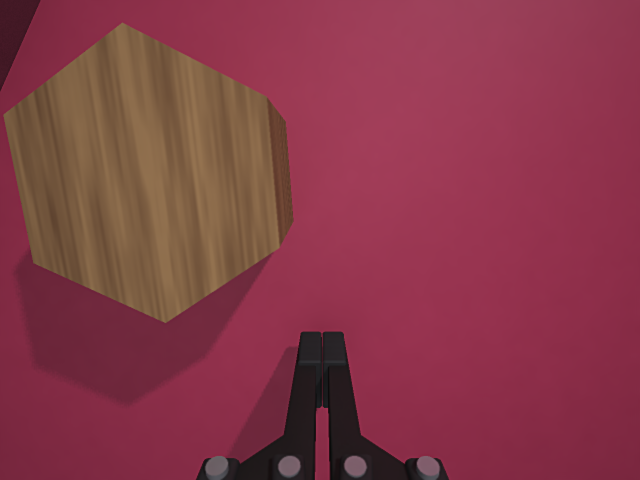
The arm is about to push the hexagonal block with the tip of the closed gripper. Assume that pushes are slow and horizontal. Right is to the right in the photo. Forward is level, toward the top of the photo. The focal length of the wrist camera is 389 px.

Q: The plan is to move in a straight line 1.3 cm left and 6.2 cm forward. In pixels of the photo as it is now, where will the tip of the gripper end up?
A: [279, 166]

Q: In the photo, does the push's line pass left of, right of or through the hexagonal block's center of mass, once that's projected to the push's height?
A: Right of it

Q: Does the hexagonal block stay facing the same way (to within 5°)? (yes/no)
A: no

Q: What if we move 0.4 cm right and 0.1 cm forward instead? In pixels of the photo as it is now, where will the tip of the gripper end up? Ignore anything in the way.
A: [333, 349]
